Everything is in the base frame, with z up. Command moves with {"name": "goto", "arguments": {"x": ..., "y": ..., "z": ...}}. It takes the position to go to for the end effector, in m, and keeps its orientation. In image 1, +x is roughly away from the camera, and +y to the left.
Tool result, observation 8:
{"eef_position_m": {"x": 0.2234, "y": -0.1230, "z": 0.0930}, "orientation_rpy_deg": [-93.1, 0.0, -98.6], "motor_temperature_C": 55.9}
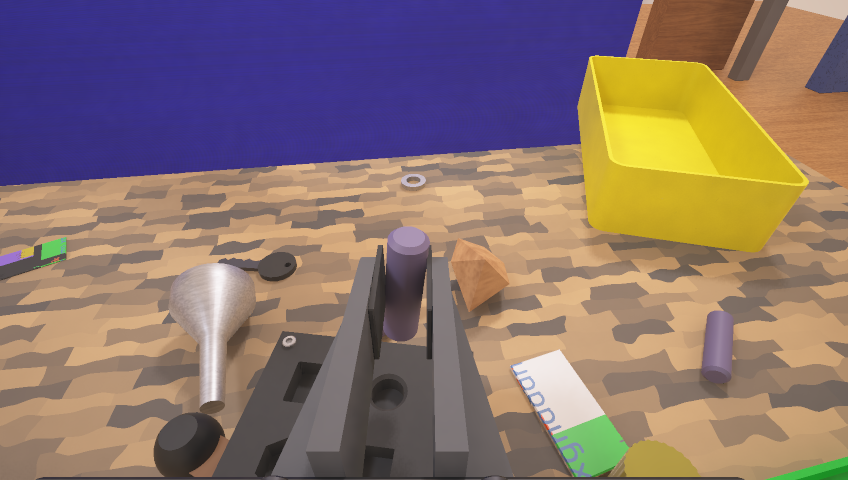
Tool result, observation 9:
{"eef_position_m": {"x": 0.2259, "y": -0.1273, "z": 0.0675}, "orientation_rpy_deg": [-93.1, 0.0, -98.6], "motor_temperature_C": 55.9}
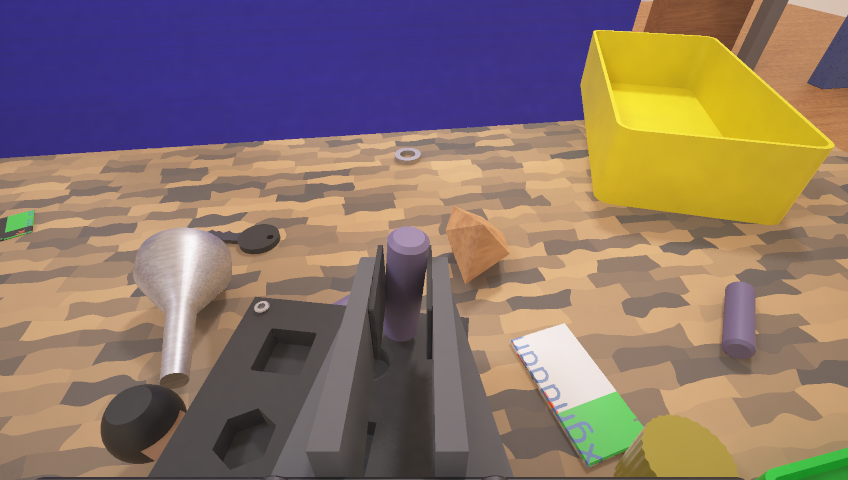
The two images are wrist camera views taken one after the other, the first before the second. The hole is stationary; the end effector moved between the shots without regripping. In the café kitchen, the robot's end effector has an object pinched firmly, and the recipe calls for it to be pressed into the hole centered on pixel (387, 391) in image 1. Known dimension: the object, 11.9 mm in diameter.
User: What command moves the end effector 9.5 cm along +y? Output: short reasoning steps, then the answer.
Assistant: Now at {"x": 0.2259, "y": -0.1273, "z": 0.0675}
Move by {"x": 0.0000, "y": 0.0950, "z": 0.0000}
x: 0.2259 + 0.0000 = 0.2259
y: -0.1273 + 0.0950 = -0.0323
z: 0.0675 + 0.0000 = 0.0675
Answer: {"name": "goto", "arguments": {"x": 0.2259, "y": -0.0323, "z": 0.0675}}
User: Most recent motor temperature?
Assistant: 55.9 C
